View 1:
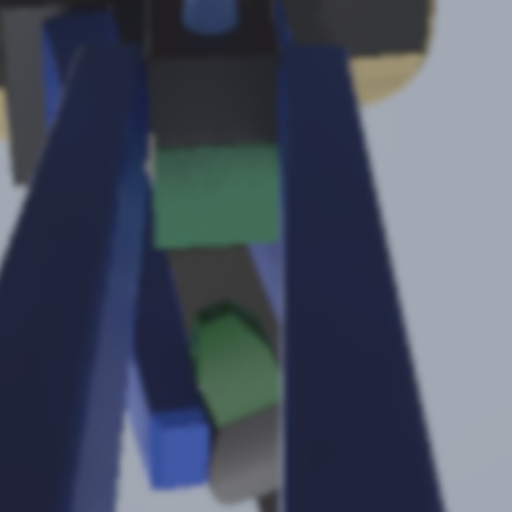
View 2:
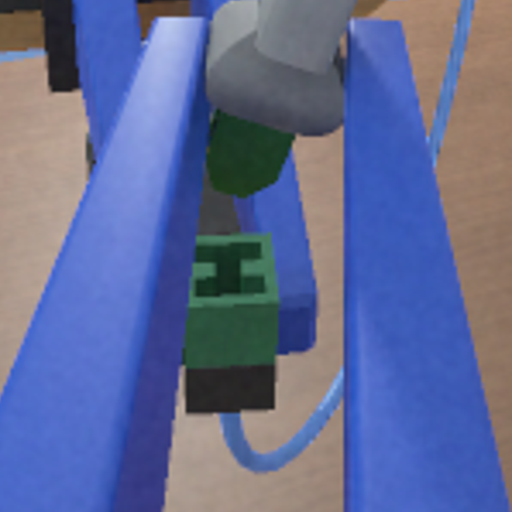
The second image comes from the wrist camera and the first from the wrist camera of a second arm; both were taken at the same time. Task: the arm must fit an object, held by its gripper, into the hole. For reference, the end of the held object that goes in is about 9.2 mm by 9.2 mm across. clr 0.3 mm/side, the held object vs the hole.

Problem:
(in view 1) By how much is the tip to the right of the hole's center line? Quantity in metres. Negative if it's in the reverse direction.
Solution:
-0.001
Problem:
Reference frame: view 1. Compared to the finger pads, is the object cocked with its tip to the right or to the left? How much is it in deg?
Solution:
20° left
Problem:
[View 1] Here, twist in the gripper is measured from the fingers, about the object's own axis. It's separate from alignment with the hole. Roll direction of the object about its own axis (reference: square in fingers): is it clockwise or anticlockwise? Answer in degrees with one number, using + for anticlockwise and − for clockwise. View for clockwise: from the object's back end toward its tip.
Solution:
2
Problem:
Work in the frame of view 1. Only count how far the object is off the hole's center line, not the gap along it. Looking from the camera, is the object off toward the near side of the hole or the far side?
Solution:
Far side
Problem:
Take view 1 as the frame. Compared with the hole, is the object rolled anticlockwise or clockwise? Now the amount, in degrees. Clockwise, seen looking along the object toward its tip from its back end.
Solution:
8° clockwise
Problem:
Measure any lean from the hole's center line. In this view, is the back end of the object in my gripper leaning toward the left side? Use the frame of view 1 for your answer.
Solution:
No
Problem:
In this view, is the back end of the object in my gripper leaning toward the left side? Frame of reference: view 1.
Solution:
No
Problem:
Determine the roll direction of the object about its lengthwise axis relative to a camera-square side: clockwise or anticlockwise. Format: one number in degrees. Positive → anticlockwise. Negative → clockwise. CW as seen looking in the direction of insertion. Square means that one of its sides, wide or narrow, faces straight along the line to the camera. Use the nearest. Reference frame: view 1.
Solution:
4
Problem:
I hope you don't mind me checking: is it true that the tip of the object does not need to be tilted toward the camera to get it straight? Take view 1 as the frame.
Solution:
No
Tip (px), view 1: [213, 312]
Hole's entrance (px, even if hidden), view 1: [215, 205]
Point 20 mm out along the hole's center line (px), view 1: [218, 338]
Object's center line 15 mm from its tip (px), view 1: [256, 410]
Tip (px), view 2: [229, 186]
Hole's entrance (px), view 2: [228, 268]
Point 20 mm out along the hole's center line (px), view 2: [229, 162]
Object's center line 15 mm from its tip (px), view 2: [268, 84]
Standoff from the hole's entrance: 0.021 m
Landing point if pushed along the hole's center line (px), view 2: [227, 295]
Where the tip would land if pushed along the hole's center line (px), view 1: [209, 177]
